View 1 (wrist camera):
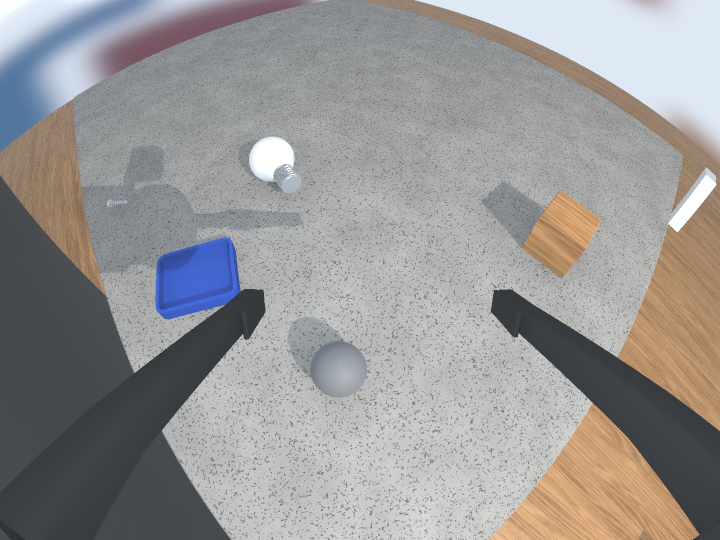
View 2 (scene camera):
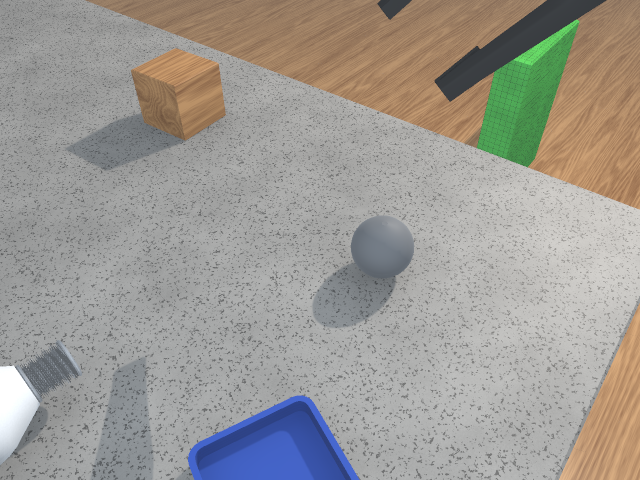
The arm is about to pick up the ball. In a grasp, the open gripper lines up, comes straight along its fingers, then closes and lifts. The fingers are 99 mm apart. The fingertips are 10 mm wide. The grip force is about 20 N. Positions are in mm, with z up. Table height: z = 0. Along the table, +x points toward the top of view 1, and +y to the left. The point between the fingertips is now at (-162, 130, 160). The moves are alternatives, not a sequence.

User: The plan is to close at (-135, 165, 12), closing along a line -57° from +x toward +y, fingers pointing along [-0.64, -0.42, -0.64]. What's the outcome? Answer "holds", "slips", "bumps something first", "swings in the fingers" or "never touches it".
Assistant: slips

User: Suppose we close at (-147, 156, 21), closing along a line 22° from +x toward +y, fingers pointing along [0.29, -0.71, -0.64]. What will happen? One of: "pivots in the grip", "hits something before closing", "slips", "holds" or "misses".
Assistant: holds

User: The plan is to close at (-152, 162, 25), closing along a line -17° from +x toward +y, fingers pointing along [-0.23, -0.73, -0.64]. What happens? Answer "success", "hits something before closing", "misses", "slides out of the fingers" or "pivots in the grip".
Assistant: success

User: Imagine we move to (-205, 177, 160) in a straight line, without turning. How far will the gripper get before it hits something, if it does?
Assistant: All the way

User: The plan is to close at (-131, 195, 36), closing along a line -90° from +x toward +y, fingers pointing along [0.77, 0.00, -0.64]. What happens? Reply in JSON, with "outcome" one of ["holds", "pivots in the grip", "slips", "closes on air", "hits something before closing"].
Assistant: {"outcome": "hits something before closing"}

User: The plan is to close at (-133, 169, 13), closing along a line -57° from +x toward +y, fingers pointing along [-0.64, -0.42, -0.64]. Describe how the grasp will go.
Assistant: A finger catches its edge, and pushes it aside.

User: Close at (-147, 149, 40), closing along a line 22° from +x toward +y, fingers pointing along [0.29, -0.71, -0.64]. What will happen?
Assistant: It slips out of the fingers as they lift.

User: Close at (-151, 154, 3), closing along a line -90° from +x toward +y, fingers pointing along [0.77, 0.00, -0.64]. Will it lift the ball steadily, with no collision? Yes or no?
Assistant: No

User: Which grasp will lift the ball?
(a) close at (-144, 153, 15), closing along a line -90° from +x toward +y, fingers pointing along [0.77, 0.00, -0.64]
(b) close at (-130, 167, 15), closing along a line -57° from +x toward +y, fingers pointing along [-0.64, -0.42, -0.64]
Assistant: (a)

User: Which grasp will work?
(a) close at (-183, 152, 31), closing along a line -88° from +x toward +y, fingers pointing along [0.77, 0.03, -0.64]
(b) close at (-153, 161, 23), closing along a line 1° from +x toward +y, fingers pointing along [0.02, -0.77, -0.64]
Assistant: (b)

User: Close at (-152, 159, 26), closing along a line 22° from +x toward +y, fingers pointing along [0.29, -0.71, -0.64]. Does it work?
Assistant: Yes.

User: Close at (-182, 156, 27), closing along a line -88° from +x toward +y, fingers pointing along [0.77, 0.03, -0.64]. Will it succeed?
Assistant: No

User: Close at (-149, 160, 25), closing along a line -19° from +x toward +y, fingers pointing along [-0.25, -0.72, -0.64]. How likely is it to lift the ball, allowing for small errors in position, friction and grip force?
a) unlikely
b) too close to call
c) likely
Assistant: c
